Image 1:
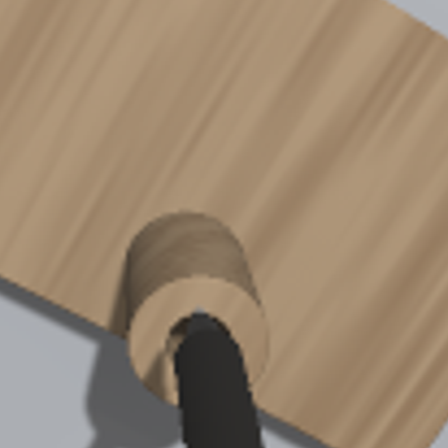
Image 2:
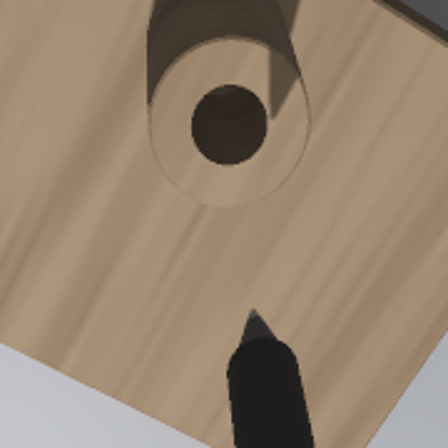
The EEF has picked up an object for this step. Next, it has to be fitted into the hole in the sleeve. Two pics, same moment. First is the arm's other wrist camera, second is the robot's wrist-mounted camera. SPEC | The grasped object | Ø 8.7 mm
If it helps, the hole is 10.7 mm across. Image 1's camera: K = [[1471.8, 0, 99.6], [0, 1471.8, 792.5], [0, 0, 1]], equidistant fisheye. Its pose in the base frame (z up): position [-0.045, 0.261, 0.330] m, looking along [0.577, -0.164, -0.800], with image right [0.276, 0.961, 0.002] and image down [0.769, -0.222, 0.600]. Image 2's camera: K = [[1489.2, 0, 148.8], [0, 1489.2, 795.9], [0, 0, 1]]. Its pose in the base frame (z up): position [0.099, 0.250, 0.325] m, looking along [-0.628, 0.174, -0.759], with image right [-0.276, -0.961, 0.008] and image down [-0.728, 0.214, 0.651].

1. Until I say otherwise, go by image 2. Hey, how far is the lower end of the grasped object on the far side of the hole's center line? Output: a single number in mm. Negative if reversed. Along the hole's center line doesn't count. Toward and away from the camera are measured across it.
+15.2

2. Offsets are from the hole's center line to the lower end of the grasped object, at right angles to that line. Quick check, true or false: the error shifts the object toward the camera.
False
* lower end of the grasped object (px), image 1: [198, 308]
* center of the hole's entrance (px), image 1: [199, 344]
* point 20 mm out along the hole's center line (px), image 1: [207, 390]
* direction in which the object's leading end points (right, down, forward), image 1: [0.00, -0.63, 0.78]
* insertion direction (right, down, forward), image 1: [0.00, -0.60, 0.80]
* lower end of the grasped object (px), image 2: [253, 312]
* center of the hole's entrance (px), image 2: [229, 125]
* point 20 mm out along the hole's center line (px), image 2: [236, 174]
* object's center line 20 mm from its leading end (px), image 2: [263, 374]
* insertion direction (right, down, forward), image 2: [-0.01, -0.65, 0.76]
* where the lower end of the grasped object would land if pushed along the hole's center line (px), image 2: [241, 235]
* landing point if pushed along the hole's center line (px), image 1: [187, 253]

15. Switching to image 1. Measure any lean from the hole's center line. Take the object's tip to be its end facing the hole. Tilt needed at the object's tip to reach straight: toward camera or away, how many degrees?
Away, 2°

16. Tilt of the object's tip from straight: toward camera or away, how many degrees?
Toward, 2°

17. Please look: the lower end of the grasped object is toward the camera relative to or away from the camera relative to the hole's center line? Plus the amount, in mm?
toward, 15.2 mm
